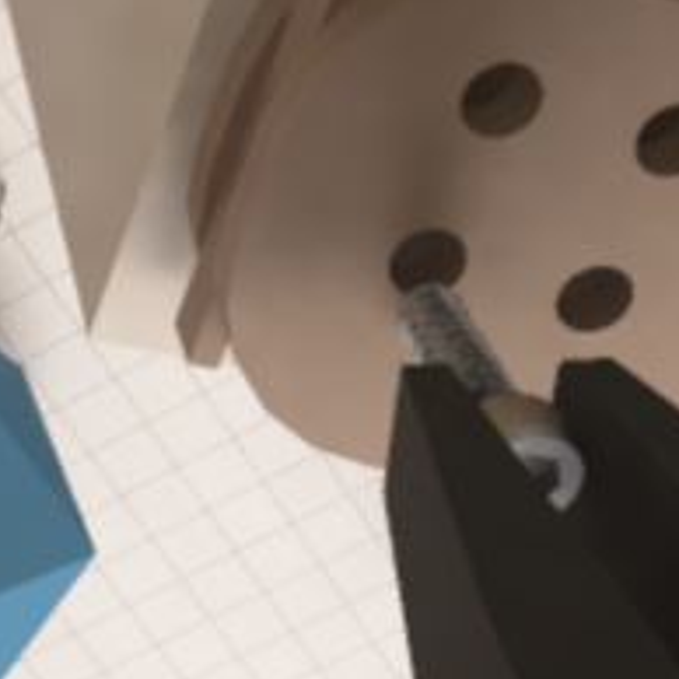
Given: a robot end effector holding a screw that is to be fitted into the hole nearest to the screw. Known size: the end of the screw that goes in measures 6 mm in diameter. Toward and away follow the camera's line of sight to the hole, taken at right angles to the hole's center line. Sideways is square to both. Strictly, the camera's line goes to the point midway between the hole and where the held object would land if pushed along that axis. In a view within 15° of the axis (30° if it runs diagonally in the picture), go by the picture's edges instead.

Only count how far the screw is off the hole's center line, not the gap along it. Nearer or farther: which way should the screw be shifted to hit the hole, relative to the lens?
Nearer
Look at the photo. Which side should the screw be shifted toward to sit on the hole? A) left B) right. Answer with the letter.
B
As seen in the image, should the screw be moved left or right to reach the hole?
Right
